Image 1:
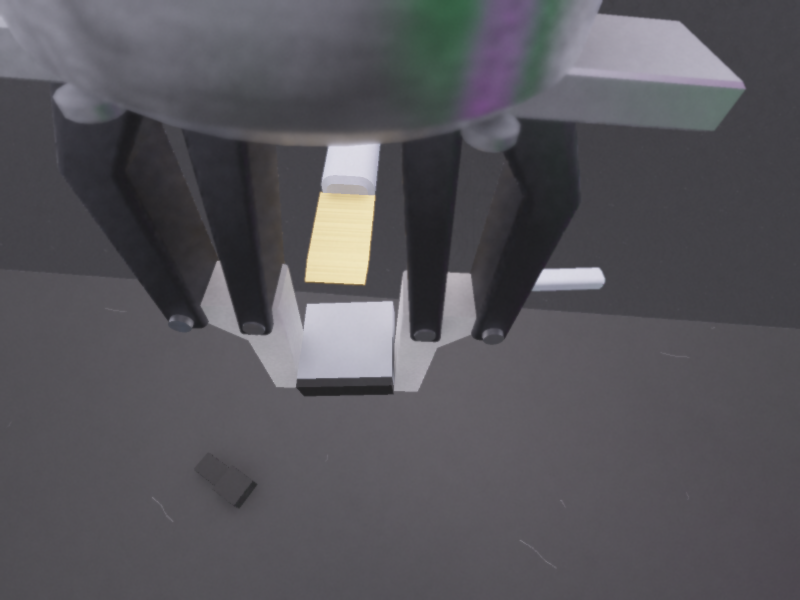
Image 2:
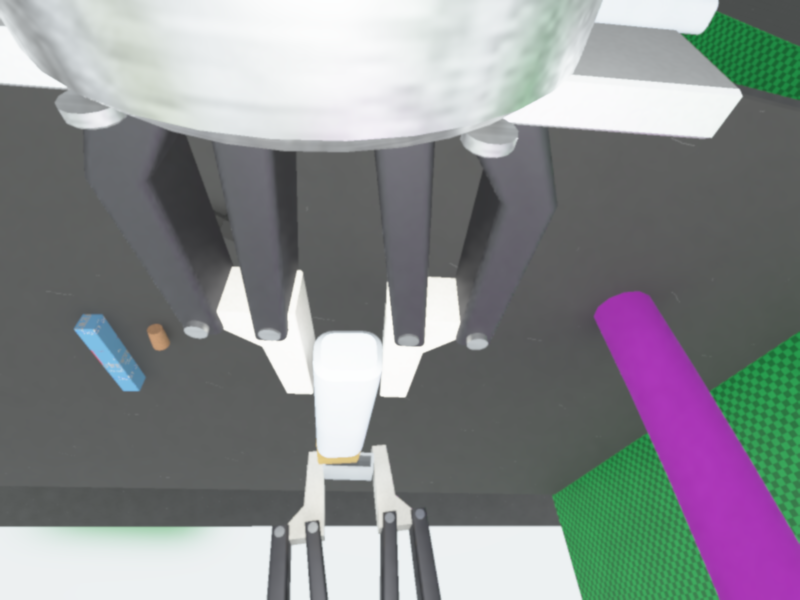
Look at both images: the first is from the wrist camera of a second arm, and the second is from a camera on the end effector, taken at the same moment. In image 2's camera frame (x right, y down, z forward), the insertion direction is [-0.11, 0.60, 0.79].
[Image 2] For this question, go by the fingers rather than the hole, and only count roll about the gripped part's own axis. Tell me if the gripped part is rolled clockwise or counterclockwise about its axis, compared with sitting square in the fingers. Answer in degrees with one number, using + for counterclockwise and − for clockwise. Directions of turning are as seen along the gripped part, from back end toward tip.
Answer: +5
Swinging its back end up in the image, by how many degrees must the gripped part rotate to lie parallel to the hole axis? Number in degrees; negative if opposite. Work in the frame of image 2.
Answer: +1
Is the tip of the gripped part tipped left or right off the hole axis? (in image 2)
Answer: left
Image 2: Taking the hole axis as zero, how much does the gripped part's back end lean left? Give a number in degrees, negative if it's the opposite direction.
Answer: -2
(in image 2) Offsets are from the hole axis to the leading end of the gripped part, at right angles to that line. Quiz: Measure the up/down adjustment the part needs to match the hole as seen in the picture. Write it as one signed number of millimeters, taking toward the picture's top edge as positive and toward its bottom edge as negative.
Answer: +3.1 mm
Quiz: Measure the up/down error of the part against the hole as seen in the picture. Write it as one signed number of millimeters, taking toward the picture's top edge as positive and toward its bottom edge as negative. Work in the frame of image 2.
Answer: -3.1 mm
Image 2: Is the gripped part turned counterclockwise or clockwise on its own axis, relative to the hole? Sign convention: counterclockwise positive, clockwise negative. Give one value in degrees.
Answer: +5
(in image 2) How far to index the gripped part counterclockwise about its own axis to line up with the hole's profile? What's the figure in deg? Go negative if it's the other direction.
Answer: -5
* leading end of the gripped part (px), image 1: [335, 283]
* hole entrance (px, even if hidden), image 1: [351, 309]
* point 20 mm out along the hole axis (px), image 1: [355, 256]
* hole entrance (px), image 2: [348, 460]
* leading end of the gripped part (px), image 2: [337, 462]
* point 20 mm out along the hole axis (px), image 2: [349, 448]
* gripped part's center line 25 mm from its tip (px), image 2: [339, 447]
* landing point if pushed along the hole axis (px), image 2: [337, 466]
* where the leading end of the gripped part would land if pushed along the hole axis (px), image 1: [332, 304]
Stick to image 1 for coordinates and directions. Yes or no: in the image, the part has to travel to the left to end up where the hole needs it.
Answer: No
